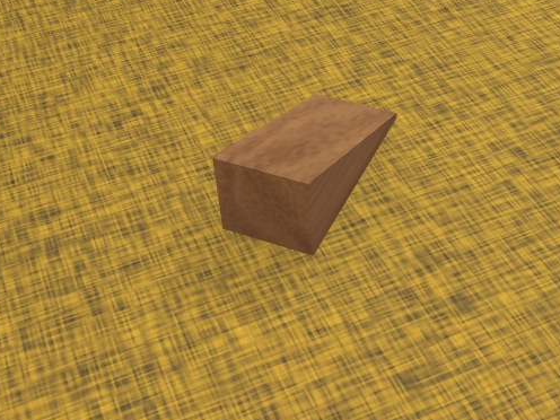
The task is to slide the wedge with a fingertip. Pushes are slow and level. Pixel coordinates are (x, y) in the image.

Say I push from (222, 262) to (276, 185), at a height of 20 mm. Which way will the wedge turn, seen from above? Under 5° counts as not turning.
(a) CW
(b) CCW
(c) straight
c
